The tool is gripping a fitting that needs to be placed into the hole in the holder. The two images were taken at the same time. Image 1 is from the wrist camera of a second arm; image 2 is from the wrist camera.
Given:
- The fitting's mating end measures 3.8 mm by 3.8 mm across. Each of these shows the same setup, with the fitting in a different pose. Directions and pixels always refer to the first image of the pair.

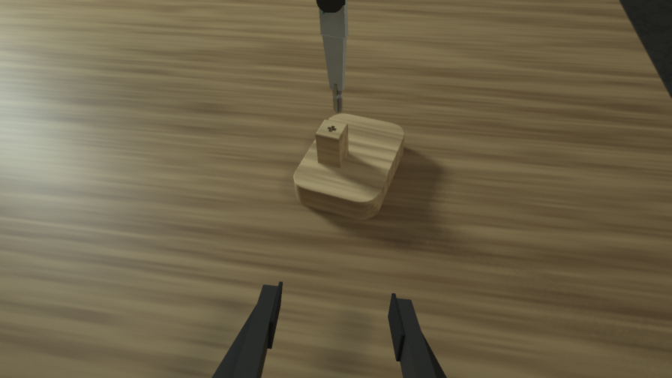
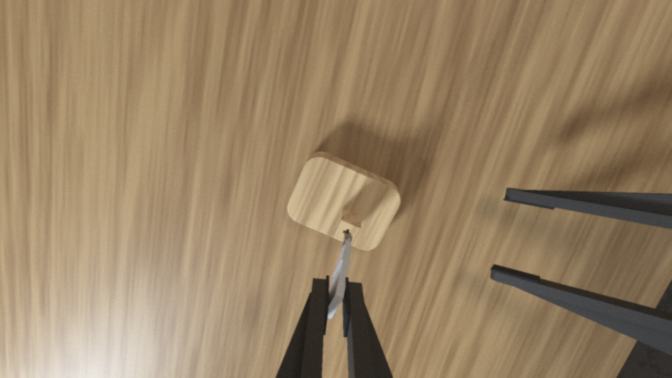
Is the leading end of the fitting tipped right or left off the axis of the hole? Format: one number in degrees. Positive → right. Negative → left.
0.1

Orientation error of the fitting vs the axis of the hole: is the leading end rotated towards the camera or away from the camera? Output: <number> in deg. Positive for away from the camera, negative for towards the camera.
-3.7

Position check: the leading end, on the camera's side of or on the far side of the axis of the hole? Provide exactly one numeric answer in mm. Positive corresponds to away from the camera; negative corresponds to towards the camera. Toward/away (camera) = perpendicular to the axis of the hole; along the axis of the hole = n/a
-1

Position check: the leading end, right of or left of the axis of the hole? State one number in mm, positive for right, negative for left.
3

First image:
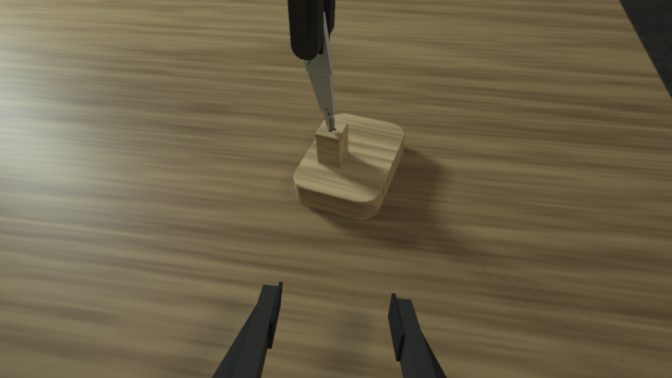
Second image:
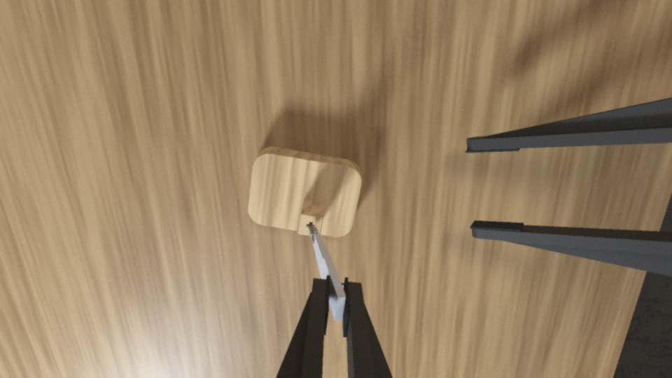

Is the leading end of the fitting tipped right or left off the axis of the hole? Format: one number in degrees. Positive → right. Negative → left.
4.7

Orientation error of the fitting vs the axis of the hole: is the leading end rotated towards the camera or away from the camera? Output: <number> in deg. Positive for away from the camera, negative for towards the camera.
12.5

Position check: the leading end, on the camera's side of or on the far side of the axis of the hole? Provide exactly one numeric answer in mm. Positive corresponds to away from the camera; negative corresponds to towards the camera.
-1

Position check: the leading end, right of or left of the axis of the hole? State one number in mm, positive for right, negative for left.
0

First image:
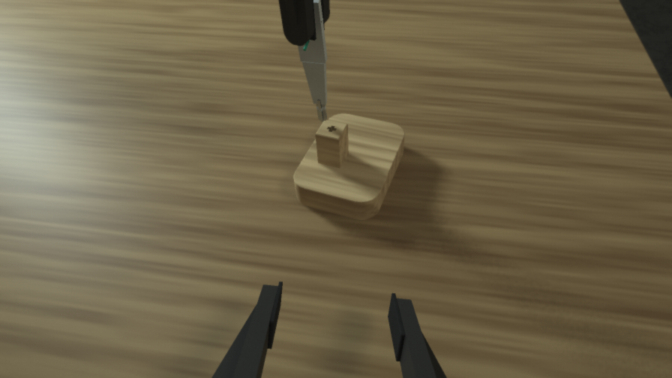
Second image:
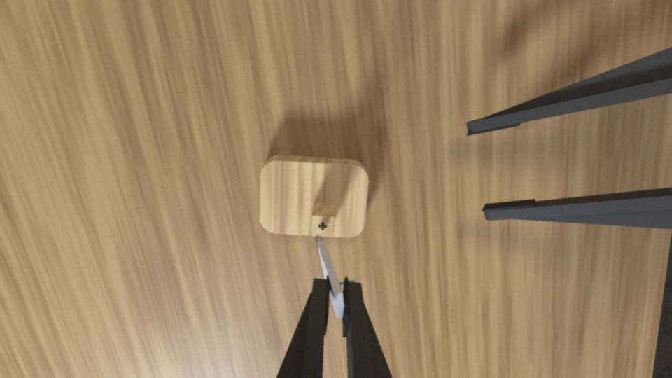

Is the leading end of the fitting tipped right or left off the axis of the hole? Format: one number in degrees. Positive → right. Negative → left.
2.7

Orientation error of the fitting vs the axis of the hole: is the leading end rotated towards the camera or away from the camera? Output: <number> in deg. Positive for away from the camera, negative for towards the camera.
9.4

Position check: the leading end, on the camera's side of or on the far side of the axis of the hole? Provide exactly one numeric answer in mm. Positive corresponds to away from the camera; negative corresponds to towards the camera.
4

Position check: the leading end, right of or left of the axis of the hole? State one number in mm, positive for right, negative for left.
-4

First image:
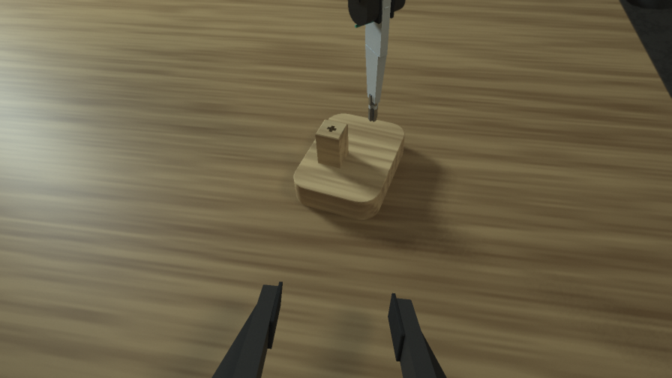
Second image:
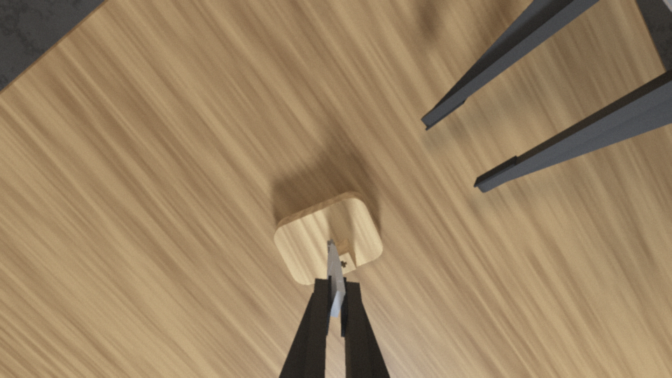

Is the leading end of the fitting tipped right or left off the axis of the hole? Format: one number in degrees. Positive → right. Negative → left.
-0.7

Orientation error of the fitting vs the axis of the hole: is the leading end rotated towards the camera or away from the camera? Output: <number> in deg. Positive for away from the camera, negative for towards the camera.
5.0

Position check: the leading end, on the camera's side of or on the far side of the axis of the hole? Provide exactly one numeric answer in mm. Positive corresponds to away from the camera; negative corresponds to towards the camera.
-8

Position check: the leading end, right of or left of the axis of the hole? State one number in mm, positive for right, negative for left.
18
